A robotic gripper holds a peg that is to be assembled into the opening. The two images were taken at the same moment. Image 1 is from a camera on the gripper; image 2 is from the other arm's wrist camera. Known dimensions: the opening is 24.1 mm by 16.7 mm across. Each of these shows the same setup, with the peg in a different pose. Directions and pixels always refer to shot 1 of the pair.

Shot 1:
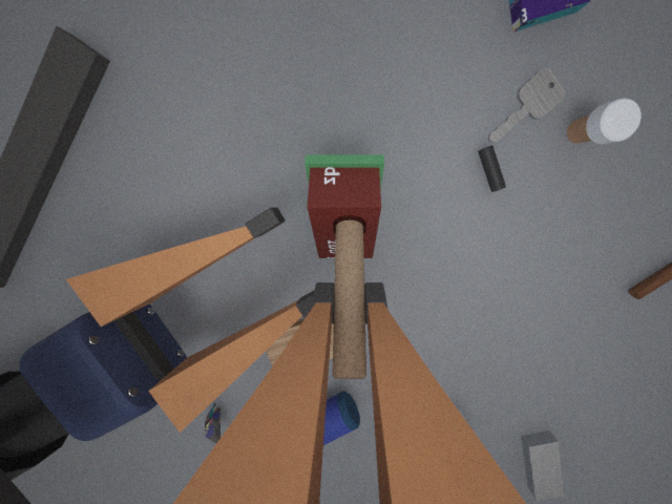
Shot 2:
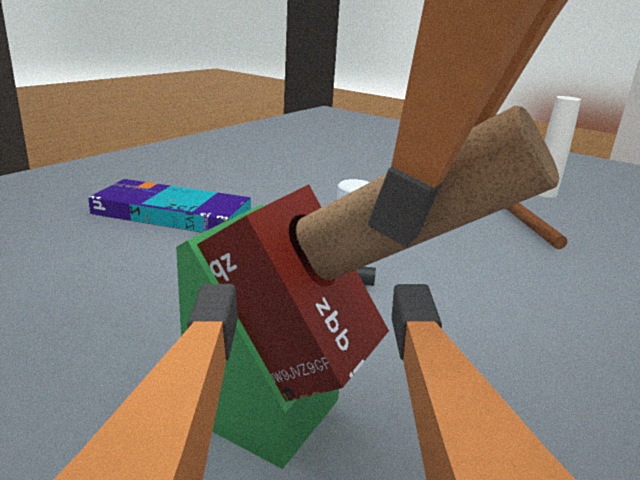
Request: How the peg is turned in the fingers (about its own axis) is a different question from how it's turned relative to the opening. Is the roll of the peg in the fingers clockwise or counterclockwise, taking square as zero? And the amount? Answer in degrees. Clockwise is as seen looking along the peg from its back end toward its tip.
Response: 0.0°
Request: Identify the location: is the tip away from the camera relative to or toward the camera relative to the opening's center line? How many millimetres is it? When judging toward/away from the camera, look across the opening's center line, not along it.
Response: 0.0 mm

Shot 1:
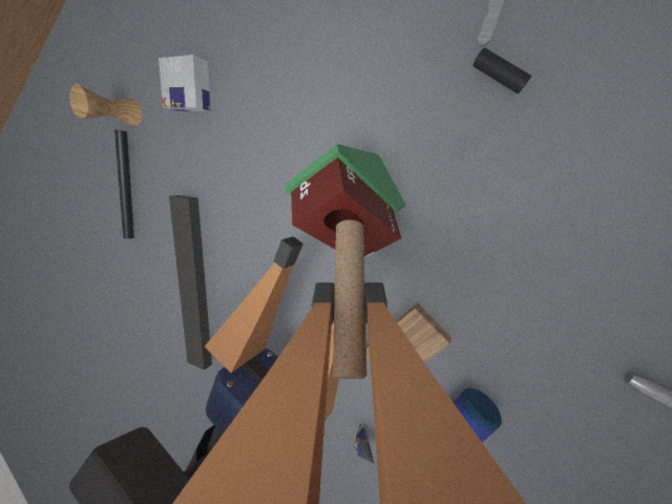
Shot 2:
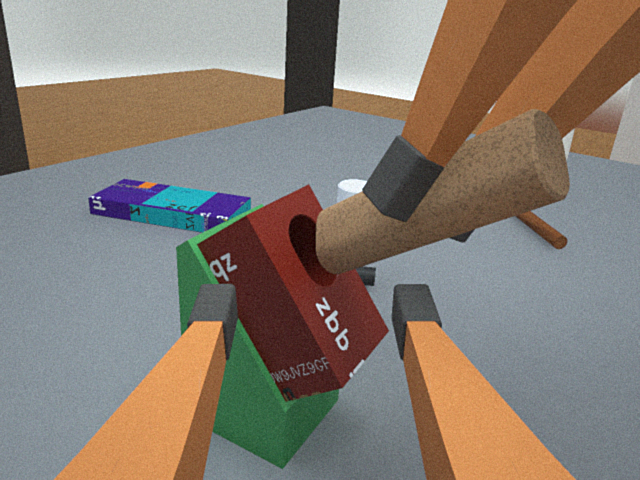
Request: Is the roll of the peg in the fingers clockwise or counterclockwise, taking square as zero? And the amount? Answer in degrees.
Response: Clockwise, 1.5°
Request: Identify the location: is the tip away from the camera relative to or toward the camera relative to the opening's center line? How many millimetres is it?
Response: Toward, 1.2 mm
